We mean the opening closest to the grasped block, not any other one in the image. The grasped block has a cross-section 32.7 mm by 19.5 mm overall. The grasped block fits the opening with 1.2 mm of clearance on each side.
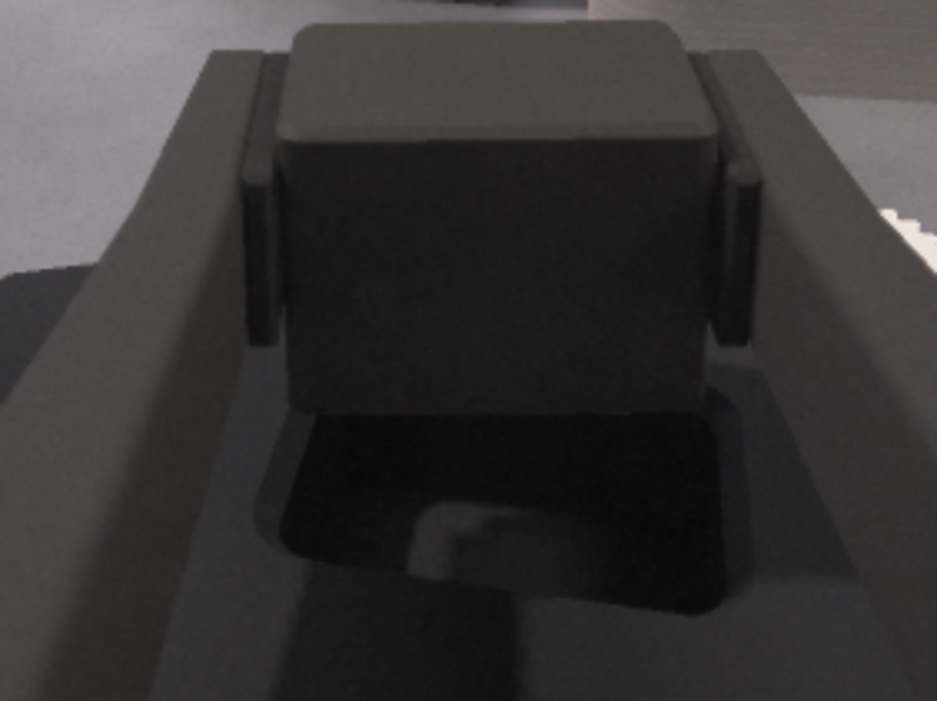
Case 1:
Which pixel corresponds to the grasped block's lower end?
x=489, y=339

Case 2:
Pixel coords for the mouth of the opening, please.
x=507, y=460

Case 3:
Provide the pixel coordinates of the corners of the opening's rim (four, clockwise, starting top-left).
x=332, y=349, x=717, y=395, x=730, y=600, x=268, y=533

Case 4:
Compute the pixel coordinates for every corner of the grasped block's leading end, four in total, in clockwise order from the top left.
x=311, y=277, x=654, y=273, x=696, y=412, x=296, y=416

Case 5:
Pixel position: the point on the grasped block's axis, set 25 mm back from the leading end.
x=490, y=70

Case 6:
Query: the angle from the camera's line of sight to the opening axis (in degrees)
48°

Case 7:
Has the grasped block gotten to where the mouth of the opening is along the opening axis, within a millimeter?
No

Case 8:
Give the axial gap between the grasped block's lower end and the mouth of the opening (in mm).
8.7 mm

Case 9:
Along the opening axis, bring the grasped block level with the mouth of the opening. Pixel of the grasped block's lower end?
x=487, y=424

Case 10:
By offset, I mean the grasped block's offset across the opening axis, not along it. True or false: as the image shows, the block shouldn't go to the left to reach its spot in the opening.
True

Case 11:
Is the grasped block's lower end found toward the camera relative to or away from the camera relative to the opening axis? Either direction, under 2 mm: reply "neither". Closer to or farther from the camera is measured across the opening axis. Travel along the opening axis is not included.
Away

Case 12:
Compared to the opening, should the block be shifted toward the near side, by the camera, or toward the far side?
Toward the near side, 4.0 mm.

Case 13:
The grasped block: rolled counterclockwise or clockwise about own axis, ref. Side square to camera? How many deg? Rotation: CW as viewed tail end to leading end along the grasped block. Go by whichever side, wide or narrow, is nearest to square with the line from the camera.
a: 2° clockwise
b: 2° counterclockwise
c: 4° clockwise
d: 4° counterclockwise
d

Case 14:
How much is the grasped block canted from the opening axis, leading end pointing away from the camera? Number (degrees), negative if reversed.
0

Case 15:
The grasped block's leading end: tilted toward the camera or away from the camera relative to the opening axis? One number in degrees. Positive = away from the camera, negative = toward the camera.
0

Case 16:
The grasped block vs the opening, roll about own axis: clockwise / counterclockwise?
Counterclockwise

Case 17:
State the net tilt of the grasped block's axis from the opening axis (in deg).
1°
